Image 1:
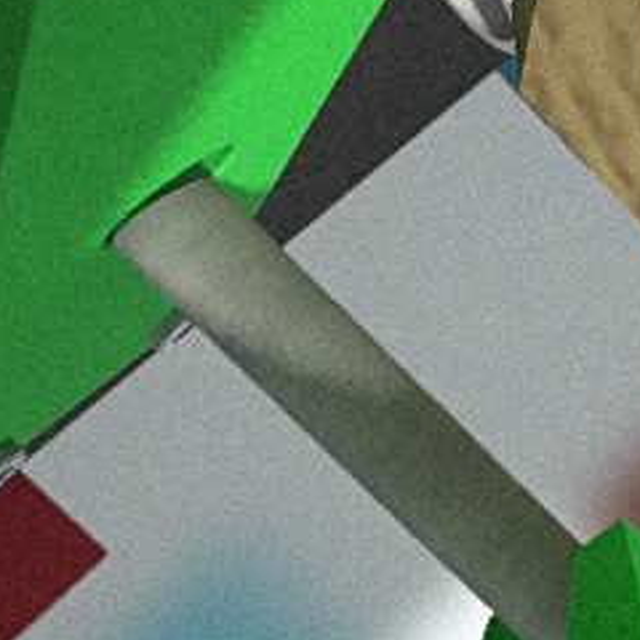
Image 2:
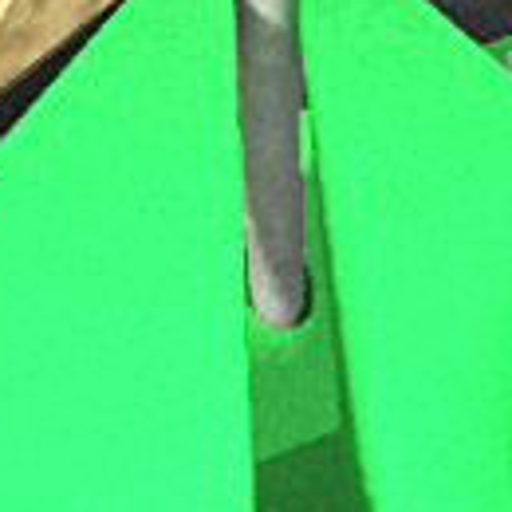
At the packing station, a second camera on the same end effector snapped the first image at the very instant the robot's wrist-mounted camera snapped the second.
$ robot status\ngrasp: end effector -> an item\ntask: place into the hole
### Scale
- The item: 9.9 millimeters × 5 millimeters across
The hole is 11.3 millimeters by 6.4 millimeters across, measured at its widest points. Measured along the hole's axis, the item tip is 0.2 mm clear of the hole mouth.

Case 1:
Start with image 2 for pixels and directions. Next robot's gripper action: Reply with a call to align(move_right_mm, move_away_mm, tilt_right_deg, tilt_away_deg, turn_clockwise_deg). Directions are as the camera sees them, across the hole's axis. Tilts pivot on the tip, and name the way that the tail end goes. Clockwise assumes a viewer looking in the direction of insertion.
align(-0.4, 1.3, 0, 0, -21)
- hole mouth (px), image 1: (174, 195)
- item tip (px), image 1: (160, 207)
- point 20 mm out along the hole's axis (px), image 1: (394, 413)
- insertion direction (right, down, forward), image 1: [-0.70, -0.71, -0.10]
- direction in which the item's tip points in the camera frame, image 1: [-0.70, -0.71, -0.11]
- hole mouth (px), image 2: (271, 273)
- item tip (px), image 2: (276, 284)
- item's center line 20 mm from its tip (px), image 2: (271, 151)
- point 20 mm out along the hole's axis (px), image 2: (266, 141)
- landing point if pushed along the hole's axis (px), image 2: (276, 285)
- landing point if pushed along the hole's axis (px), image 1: (158, 205)
